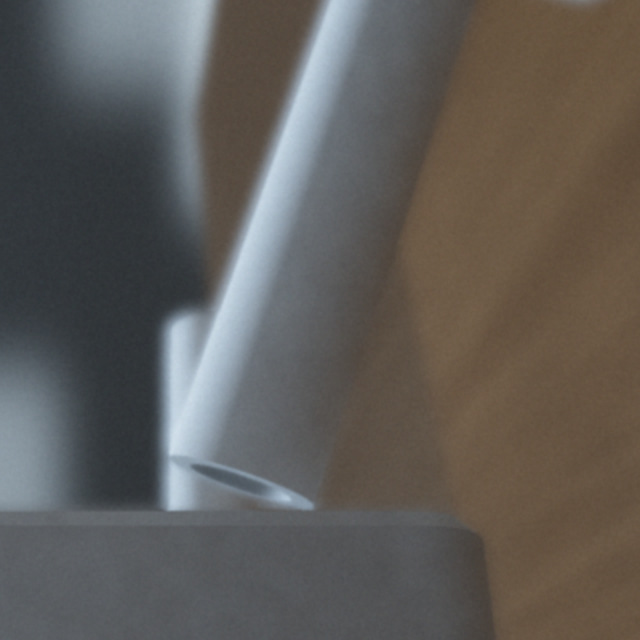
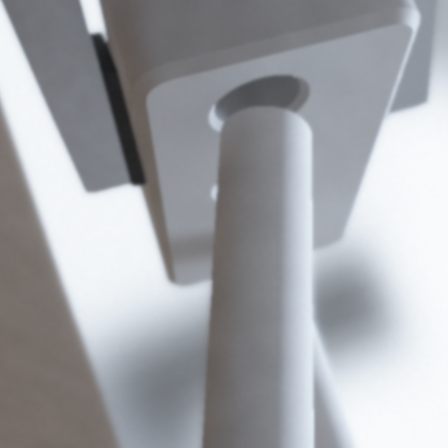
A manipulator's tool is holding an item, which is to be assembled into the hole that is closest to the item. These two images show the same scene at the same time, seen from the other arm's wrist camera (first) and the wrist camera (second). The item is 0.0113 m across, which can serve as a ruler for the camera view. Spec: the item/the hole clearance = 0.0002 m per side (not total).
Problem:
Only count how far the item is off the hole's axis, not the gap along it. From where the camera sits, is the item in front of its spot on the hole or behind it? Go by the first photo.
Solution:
in front
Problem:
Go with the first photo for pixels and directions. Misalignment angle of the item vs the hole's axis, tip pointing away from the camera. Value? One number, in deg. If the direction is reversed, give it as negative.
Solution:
10
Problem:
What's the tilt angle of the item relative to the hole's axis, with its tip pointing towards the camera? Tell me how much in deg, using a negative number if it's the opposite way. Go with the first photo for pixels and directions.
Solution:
-10
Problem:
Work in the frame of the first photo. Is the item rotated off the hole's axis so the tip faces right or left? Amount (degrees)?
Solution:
20° left
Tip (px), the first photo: [239, 482]
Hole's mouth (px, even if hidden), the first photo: [228, 554]
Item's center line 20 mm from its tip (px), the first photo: [323, 235]
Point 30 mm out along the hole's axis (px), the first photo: [222, 201]
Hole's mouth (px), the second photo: [259, 105]
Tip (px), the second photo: [265, 136]
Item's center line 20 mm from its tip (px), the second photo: [262, 276]
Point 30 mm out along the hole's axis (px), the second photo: [338, 323]
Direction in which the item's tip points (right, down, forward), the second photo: [0.01, -0.85, 0.52]
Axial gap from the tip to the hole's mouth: 4.9 mm
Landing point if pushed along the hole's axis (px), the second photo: [253, 102]
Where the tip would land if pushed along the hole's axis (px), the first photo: [241, 550]
